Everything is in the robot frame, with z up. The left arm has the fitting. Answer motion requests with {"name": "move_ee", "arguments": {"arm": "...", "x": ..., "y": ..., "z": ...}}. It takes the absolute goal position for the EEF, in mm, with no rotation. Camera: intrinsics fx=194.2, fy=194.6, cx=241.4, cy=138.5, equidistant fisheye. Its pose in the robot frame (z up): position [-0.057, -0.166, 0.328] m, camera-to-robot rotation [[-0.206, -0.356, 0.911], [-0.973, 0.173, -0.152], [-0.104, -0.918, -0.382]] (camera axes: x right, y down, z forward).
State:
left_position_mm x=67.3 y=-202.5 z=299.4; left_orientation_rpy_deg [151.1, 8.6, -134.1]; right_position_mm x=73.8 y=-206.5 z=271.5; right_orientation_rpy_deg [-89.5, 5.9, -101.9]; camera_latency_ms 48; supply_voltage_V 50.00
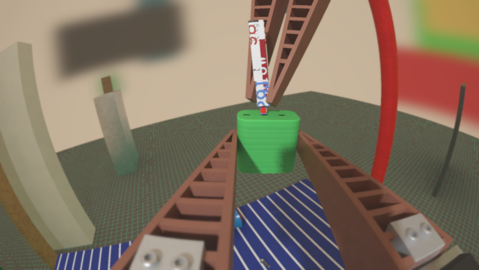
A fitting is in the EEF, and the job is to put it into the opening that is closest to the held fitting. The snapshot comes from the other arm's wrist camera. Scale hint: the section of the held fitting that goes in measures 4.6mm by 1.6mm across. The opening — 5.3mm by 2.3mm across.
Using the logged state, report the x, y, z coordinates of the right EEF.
x=73.8 y=-206.5 z=271.5
